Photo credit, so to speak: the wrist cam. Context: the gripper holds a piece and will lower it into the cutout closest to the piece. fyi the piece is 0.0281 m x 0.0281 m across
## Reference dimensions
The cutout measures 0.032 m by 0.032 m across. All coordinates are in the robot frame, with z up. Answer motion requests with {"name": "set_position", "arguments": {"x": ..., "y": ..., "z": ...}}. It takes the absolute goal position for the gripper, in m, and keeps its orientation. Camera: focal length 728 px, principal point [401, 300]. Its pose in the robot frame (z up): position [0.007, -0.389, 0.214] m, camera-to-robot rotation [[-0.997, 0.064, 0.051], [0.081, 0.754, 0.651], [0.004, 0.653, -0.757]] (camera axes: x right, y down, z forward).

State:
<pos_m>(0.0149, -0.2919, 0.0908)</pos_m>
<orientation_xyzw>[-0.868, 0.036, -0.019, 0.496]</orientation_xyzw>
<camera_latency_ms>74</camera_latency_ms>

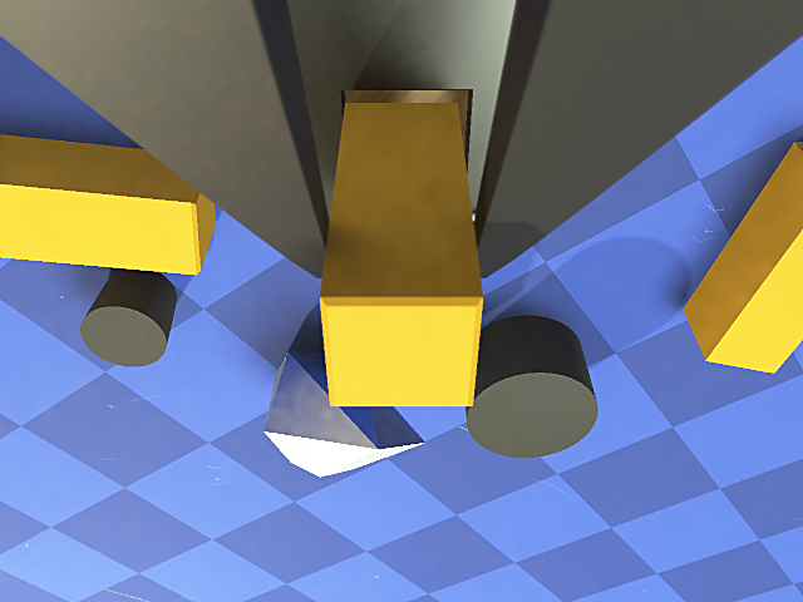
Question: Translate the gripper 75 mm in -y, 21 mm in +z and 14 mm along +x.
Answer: {"name": "set_position", "arguments": {"x": 0.0289, "y": -0.3669, "z": 0.1118}}
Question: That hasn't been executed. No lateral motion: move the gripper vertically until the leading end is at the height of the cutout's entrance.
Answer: {"name": "set_position", "arguments": {"x": 0.0149, "y": -0.2919, "z": 0.0897}}
